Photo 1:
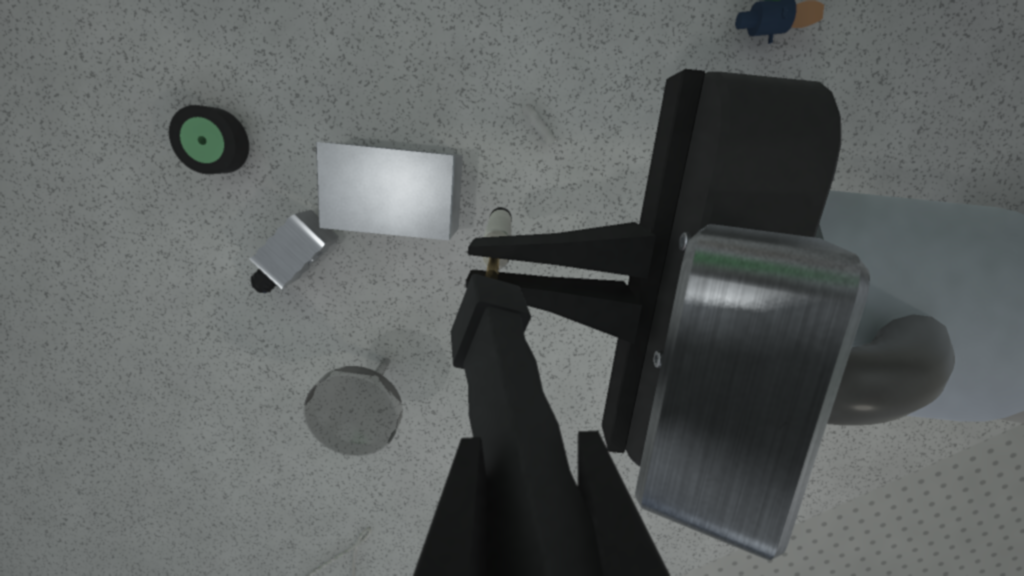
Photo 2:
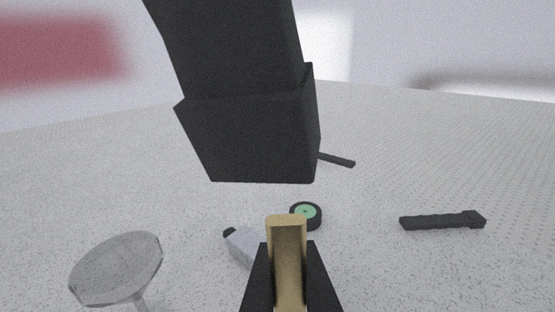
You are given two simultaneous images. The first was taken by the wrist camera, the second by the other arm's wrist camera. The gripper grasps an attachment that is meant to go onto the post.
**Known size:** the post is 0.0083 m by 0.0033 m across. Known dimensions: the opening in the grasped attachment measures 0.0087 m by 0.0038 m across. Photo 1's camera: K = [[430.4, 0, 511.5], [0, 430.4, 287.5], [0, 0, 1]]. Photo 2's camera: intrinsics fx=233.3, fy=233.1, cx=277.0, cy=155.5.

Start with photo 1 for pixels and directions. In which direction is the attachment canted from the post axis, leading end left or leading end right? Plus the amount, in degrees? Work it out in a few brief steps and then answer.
Leading end at [484, 309]
50 mm back along its center line: [522, 483]
If it were straight, that would be at [462, 440]
The difference has a component of 67.0 px right
At about 7.16 px/mm, that's 67.0 / 7.16 = 9.4 mm
Its rear end leans asin(9.4 / 50) = 11° that way, so its leading end points left
Answer: 11° left
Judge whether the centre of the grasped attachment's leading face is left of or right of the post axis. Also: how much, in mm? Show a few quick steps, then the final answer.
Leading end at [484, 309], post at [490, 284]
Gap along the axis ≈ 13.5 mm
Pushed straight on, it lands at [487, 292]
Its miss has a component of 1.7 px left
Scale that way ≈ 3.65 px/mm
Offset = 1.7 / 3.65 = 0.5 mm
Answer: 0.5 mm left
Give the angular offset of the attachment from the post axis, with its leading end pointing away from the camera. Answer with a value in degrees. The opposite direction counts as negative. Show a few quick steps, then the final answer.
Leading end at [484, 309]
50 mm back along its center line: [522, 483]
If it were straight, that would be at [462, 440]
The difference has a component of 40.4 px farther from the camera
At about 5.97 px/mm, that's 40.4 / 5.97 = 6.8 mm
Its rear end leans asin(6.8 / 50) = 8° that way, so its leading end points closer to the camera
Answer: -8
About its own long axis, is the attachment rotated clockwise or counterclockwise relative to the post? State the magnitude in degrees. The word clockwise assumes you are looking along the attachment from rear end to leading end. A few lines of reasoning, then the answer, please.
Across its leading end, its midline runs from [460, 303] to [508, 316]
Matched to the post, that would run from [459, 309] to [509, 310]
So it's rolled about 15° clockwise
Answer: 15° clockwise
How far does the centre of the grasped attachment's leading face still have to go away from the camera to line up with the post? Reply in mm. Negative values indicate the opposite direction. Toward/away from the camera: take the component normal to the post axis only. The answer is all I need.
-2.5
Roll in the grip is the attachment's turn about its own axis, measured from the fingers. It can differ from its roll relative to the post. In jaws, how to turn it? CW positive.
-25°
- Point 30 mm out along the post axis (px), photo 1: [484, 327]
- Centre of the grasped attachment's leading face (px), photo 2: [268, 158]
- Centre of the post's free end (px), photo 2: [285, 219]
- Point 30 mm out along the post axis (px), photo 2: [277, 55]
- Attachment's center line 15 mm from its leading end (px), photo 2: [243, 74]
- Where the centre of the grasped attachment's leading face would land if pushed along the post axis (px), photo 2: [273, 217]
